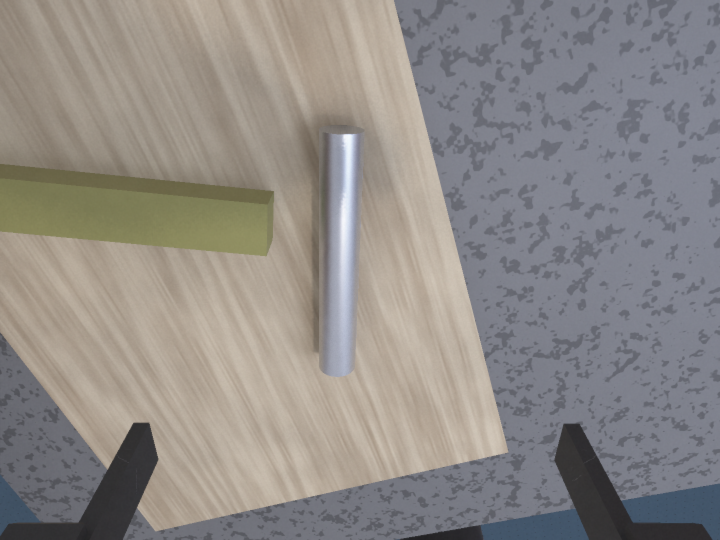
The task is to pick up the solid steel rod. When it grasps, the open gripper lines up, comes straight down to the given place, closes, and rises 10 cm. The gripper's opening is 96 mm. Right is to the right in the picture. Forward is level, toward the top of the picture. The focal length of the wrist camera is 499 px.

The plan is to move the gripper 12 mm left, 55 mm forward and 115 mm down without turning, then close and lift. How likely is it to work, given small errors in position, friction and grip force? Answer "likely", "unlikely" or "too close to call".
too close to call
